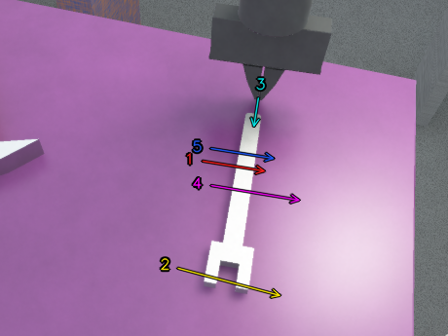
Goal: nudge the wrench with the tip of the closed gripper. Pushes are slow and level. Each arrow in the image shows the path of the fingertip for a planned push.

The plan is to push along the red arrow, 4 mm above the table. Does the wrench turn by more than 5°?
Yes
